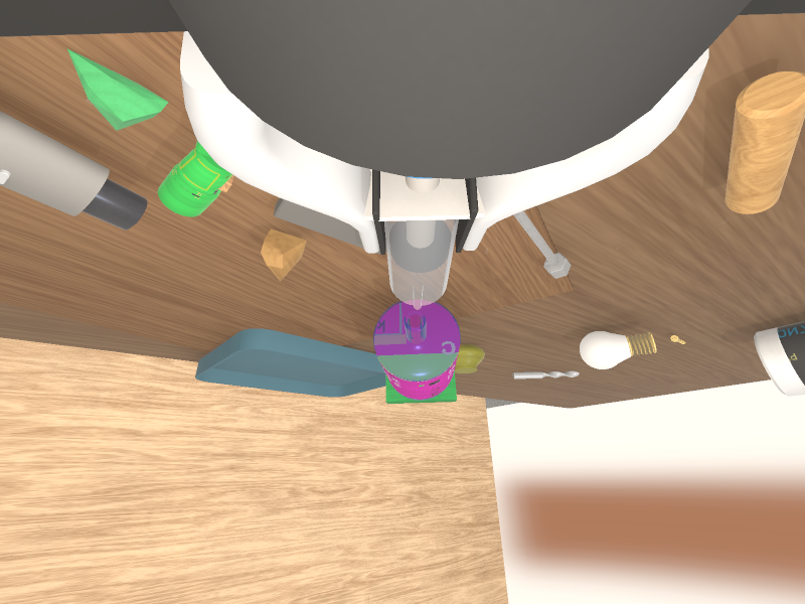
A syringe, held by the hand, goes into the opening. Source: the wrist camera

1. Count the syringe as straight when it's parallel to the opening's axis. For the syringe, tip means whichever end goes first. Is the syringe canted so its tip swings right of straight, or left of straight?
Left
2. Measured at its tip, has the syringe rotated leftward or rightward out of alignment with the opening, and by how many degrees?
Leftward, 3.4°
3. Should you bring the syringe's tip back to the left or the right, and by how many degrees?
The right, 3.4°
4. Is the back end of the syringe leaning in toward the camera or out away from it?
away
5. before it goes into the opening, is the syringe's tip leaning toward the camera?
yes
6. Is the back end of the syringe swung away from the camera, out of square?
Yes
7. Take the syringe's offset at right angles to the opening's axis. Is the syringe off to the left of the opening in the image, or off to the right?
It's off to the right.
